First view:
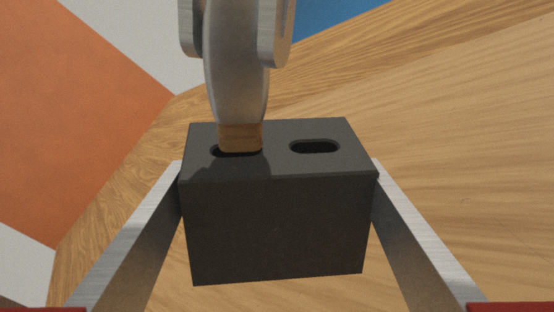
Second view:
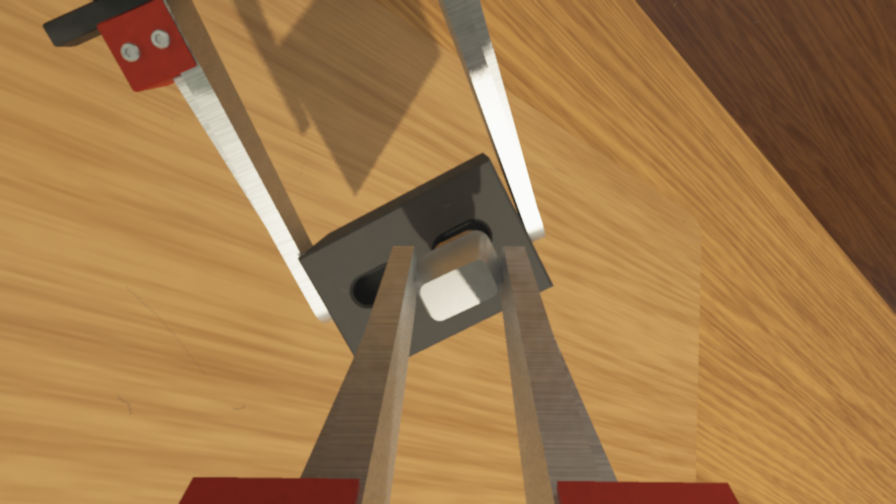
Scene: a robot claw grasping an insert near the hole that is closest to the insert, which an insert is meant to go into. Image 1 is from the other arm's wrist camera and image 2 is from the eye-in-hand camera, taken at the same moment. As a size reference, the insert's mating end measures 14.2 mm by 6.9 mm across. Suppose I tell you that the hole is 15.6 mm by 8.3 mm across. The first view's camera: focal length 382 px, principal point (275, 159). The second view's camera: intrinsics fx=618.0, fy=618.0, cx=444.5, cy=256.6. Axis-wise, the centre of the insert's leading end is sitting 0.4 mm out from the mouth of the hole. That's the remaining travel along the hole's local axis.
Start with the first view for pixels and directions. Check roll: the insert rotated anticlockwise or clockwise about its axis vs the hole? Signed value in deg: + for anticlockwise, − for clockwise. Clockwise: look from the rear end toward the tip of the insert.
-1
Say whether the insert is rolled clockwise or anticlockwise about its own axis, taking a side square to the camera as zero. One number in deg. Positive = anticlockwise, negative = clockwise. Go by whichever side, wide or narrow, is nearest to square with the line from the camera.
-1
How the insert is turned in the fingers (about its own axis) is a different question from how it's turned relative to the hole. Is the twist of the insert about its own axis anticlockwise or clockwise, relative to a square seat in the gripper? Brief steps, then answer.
Across its tip, its midline runs from (220, 147) to (261, 146)
Square in the fingers, that would run from (222, 143) to (259, 150)
So it's rolled about 26° anticlockwise
Final answer: Anticlockwise
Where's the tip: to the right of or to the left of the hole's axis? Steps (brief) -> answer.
Tip at (240, 147), hole at (235, 149)
Gap along the axis ≈ 0.4 mm
Pushed straight in, it lands at (240, 148)
Its miss has a component of 5.0 px to the right
Scale that way ≈ 3.1 px/mm
Offset = 5.0 / 3.1 = 1.6 mm
Final answer: Right
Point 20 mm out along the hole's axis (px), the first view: (232, 90)
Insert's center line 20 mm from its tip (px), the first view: (238, 88)
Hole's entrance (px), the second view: (462, 243)
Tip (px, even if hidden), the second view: (458, 248)
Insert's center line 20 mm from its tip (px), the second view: (458, 263)
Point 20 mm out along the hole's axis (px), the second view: (463, 257)
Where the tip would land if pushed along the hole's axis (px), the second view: (458, 248)
